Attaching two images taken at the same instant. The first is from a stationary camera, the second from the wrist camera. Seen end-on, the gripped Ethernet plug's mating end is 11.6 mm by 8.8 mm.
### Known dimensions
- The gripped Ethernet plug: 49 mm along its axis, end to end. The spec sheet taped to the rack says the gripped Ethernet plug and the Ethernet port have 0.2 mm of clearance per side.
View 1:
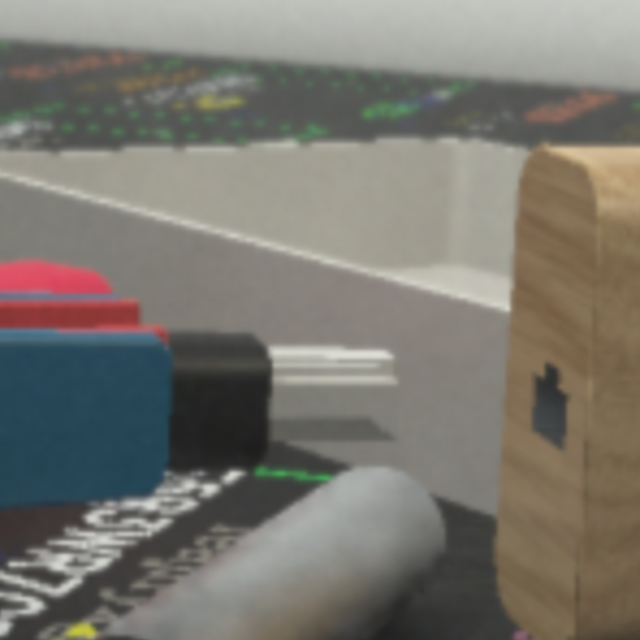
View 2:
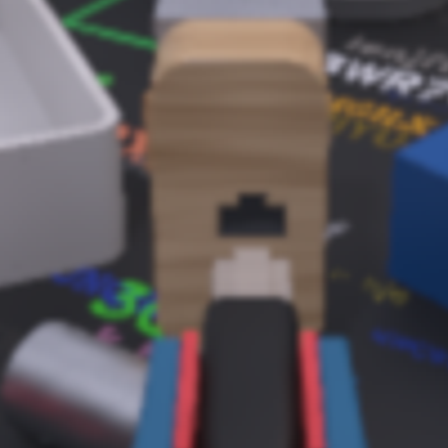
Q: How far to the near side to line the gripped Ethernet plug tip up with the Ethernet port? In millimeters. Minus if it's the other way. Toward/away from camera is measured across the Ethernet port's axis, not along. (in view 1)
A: -0.3
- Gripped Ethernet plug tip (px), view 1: (387, 401)
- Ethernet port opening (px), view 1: (549, 412)
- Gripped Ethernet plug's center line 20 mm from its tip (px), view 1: (213, 400)
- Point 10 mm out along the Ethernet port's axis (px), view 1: (468, 413)
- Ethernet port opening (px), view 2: (252, 220)
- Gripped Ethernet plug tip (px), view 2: (252, 277)
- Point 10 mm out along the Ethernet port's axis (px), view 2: (252, 252)
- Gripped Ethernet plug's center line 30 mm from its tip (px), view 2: (249, 402)
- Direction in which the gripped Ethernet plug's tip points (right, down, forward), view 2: [0.00, -0.35, 0.94]
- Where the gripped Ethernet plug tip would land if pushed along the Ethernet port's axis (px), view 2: (251, 211)
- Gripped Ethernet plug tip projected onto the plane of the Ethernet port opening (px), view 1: (550, 397)
